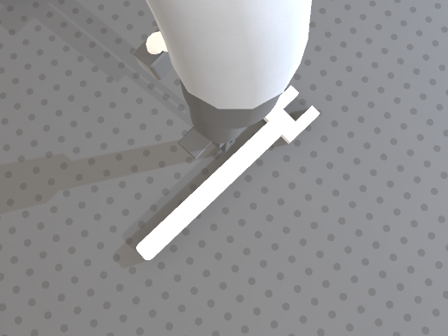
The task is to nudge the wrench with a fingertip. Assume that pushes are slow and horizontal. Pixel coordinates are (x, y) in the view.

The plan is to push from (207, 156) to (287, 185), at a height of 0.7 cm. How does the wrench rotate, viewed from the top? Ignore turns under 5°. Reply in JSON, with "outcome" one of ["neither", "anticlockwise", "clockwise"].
{"outcome": "neither"}
